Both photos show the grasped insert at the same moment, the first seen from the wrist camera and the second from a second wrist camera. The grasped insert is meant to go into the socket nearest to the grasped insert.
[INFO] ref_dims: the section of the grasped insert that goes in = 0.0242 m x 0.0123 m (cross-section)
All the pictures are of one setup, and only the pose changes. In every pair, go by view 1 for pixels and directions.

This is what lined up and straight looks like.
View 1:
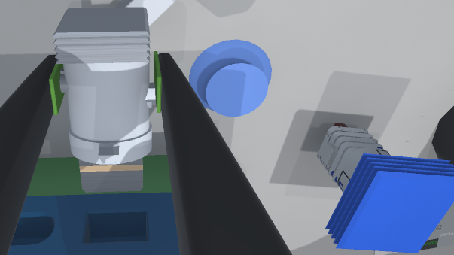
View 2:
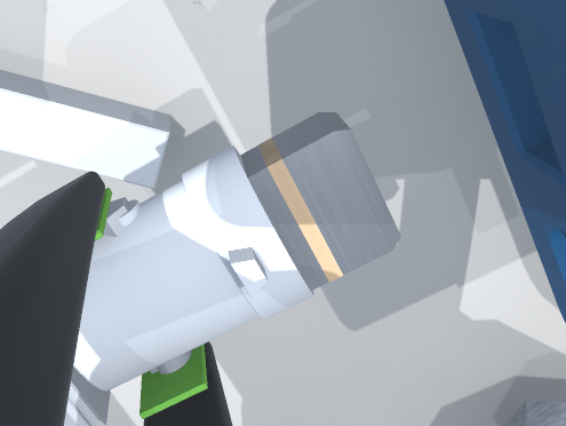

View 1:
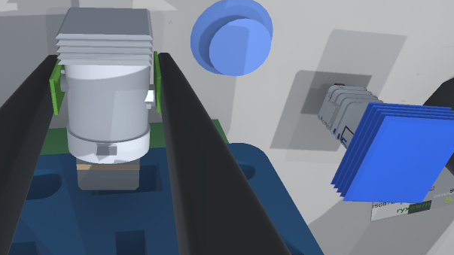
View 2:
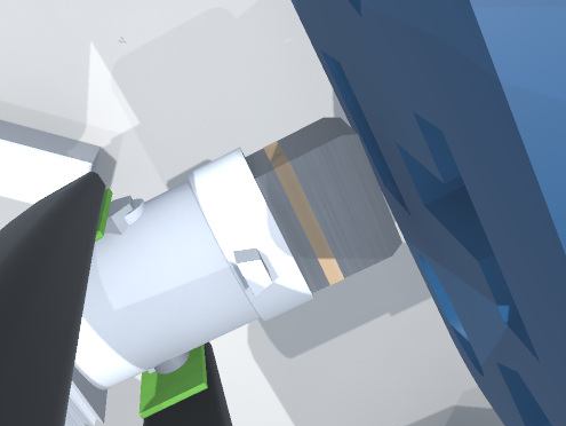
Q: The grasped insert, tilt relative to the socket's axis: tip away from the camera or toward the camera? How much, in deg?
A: away, 2°

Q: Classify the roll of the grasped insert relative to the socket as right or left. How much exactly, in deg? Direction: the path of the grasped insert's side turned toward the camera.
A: left, 3°

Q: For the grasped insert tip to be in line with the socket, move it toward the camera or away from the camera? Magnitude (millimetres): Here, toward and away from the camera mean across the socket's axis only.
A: away, 3.1 mm

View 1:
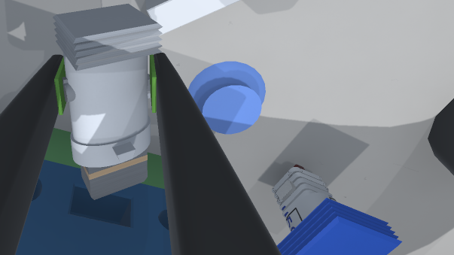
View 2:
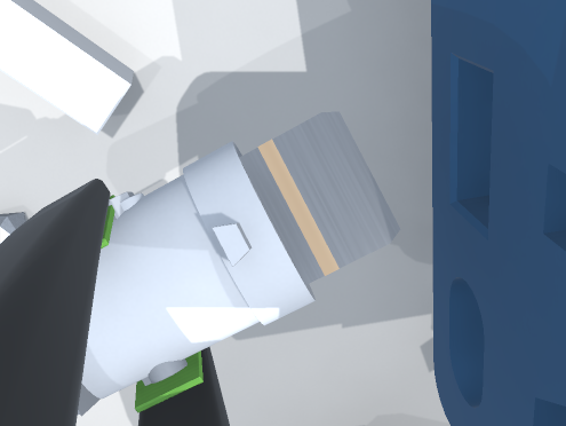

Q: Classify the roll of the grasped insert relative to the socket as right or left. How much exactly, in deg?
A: right, 24°

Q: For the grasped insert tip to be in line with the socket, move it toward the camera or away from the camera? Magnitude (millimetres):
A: away, 3.7 mm

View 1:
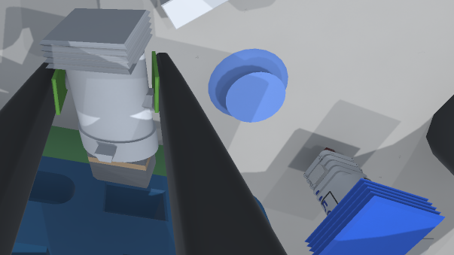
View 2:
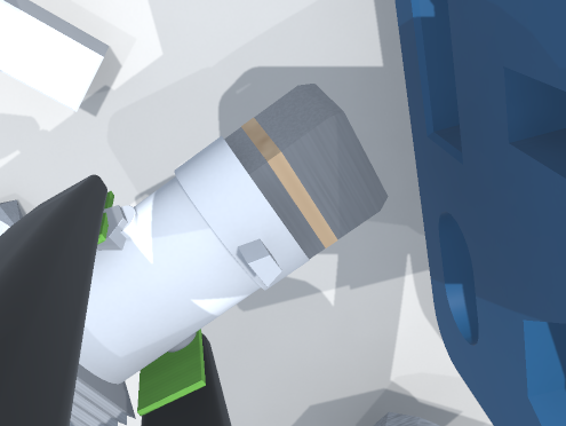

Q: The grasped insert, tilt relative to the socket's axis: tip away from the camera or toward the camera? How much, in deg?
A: away, 10°

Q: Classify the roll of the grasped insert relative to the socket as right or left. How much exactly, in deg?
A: left, 18°

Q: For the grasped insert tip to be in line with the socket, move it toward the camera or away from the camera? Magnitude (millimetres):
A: away, 2.7 mm
